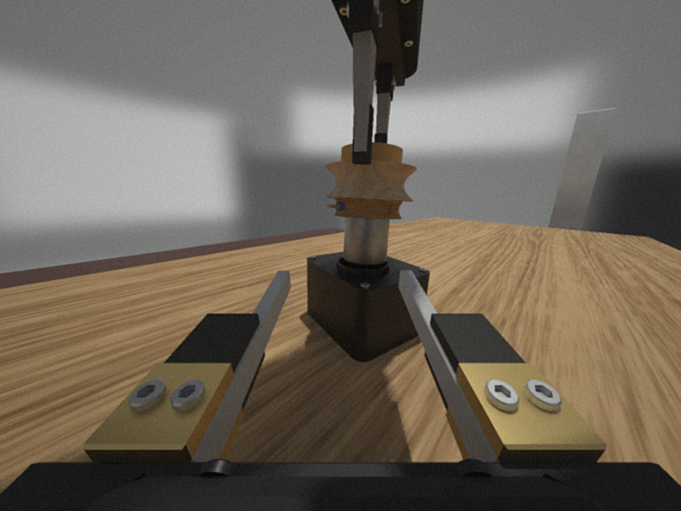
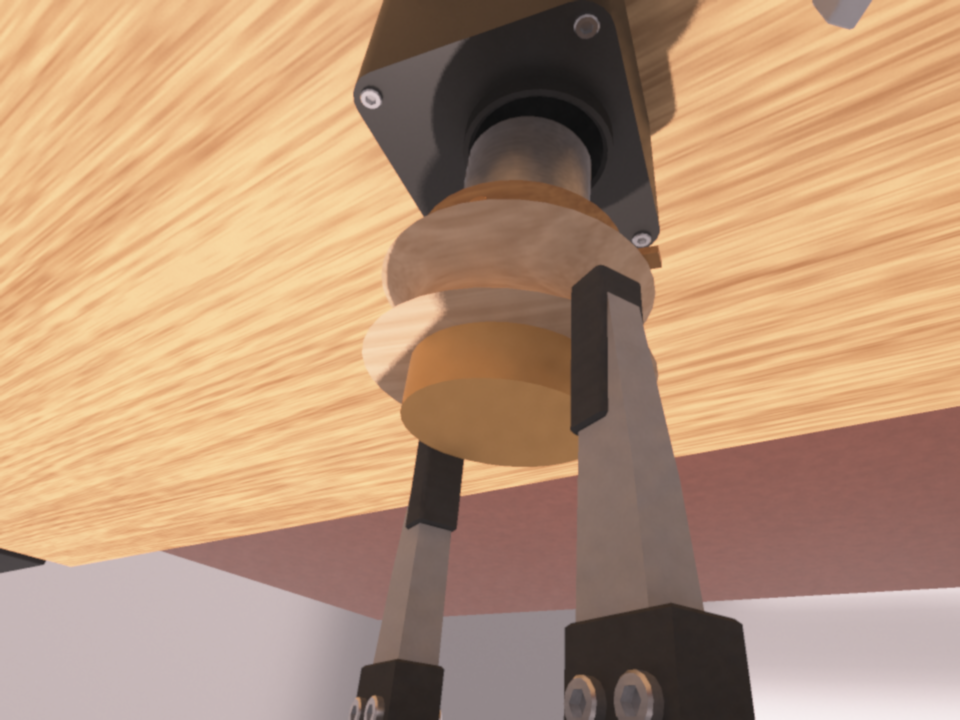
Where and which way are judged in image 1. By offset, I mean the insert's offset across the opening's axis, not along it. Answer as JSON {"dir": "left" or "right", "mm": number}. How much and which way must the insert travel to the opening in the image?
{"dir": "left", "mm": 1.1}

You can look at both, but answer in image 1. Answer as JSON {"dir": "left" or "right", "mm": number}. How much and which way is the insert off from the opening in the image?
{"dir": "right", "mm": 1.1}

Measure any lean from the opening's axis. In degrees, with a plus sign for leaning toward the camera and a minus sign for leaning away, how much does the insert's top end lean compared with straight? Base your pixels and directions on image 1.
-3°

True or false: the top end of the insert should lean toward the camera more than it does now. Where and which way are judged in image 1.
True

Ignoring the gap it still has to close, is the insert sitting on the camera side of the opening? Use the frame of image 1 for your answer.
No

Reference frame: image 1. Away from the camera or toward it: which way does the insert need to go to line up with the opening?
toward
